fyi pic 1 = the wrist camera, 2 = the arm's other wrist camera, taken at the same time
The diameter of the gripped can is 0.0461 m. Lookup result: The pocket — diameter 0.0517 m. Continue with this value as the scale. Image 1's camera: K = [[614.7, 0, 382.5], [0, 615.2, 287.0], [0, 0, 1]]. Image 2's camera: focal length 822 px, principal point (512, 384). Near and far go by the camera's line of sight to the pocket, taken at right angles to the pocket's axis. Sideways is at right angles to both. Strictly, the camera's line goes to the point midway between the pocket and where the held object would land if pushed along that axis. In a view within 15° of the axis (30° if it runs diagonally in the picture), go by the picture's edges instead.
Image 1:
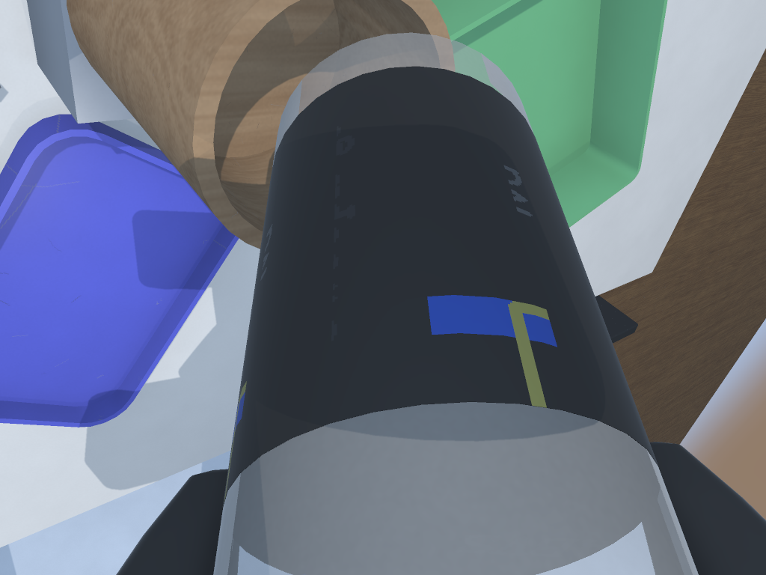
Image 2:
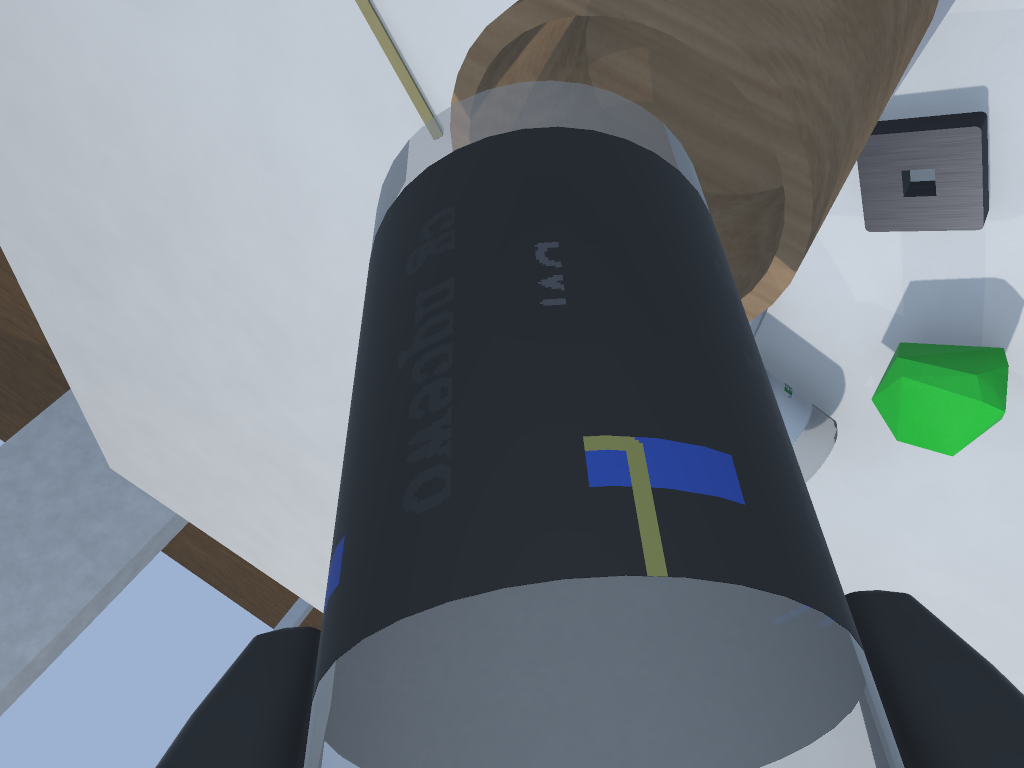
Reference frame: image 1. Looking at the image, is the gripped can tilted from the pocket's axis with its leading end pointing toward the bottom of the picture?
No

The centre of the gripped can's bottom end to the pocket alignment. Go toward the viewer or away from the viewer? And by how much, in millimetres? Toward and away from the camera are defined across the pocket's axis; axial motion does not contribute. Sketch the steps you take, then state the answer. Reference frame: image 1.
Image 1: leading end at (401, 149), pocket at (338, 127)
Image 2: leading end at (538, 226), pocket at (613, 189)
Let g be the gap along the axis, d the offset away from image 1's camera, and s the offset downward in image 1
s ≈ -3.8 mm
In image 1 it looks 11.7 mm out along the axis: 0.65 g + 0.76 d + 0.02 s = 11.7
In image 2 it looks 10.8 mm out along the axis: 0.66 g - 0.24 d - 0.71 s = 10.8
Solving: g = 13.7 mm, d = 3.8 mm
Final answer: Toward, 3.8 mm

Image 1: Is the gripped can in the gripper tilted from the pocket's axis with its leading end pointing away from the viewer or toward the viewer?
Away

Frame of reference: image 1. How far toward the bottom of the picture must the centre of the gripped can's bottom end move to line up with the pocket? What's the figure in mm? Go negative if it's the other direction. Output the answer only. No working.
3.8
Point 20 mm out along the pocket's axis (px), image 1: (398, 173)
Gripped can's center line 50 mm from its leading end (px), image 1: (424, 366)
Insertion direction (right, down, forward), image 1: [-0.57, -0.56, 0.60]
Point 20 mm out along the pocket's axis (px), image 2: (550, 265)
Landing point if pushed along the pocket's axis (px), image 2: (582, 177)
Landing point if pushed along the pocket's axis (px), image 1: (361, 120)

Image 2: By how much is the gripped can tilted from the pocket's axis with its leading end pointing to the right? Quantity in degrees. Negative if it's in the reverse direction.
-26

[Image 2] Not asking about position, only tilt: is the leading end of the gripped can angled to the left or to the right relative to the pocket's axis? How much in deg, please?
Left, 26 deg

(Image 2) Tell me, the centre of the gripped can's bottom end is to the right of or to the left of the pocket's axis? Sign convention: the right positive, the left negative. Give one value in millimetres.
-4.8

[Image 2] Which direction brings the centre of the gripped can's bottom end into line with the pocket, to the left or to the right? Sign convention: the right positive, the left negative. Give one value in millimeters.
4.8
